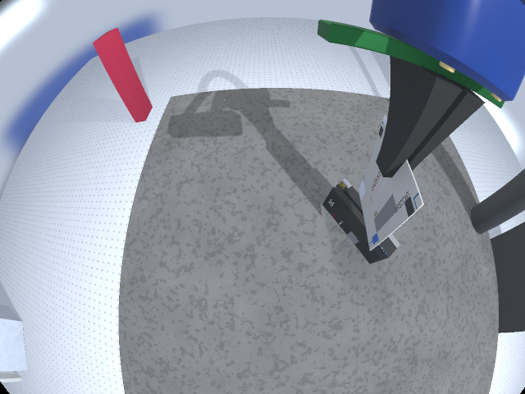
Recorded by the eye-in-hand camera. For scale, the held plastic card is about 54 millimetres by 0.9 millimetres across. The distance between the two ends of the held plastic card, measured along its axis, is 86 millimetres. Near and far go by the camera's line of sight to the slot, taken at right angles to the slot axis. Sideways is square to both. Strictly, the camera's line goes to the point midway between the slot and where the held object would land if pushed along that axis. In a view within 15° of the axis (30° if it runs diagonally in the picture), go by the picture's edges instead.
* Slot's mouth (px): (363,213)
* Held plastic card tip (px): (364,219)
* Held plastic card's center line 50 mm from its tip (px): (383,189)
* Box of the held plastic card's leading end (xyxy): [358, 192, 370, 249]
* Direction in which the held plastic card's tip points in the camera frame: [0.20, 0.48, 0.86]
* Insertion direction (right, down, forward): [0.01, 0.46, 0.89]
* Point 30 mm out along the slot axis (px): (379,199)
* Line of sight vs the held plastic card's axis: 26°
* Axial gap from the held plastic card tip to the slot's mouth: 11.5 mm
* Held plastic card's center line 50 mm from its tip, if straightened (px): (396,191)
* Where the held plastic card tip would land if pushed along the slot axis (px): (359,223)
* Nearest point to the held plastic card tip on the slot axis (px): (369,208)

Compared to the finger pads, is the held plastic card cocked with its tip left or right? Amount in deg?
Right, 11°

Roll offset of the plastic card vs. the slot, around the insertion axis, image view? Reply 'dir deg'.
cw 34

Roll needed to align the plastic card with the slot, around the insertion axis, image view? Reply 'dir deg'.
ccw 34

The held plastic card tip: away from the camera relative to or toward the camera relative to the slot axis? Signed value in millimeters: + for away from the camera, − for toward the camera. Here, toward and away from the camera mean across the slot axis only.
-10.4

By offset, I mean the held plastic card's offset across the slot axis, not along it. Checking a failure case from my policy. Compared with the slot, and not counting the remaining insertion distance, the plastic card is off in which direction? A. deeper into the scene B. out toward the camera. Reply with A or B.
B

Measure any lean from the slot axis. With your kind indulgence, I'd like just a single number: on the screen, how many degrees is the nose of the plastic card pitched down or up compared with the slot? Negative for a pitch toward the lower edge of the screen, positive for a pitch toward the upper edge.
-8°

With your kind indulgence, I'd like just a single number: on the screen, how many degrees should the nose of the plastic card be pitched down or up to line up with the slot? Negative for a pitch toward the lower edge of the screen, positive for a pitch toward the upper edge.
+8°

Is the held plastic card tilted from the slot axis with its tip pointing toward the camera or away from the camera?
Away

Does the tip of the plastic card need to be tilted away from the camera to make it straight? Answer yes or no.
no
